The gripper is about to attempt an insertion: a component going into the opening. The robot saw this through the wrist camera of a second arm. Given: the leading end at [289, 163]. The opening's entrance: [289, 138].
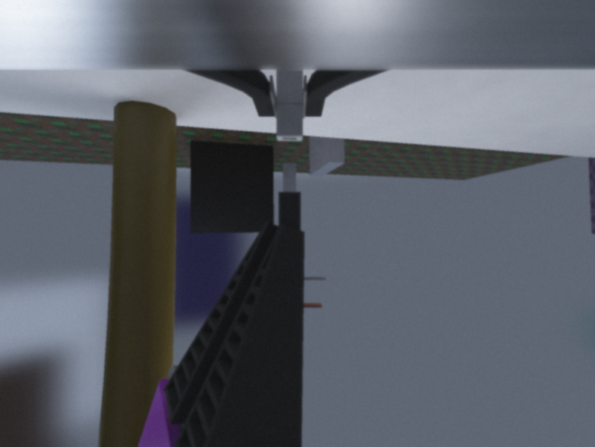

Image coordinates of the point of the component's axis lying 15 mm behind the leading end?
[289, 205]

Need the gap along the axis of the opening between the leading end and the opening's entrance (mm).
10

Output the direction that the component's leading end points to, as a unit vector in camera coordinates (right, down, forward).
[0.00, -1.00, 0.01]

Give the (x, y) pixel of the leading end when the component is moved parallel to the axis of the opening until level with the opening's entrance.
[289, 135]

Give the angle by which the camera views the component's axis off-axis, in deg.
78

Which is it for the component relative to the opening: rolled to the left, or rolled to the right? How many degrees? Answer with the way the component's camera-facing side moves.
Unclear from this view: somewhere between 26° left and 10° right. I'd look again from closer, or from another side.

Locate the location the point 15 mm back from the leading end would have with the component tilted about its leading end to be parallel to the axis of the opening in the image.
[289, 205]

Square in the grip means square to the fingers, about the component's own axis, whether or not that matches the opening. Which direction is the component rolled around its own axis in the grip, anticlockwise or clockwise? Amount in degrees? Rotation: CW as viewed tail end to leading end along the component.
Unclear from this view: probably between 19° anticlockwise and 54° anticlockwise. A closer look or another angle would help.

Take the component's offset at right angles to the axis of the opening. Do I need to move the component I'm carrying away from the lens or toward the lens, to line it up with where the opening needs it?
I need to move it away from the lens.

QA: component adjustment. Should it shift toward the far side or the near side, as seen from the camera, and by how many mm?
Far side, 4 mm

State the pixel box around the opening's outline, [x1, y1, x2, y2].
[282, 137, 296, 139]
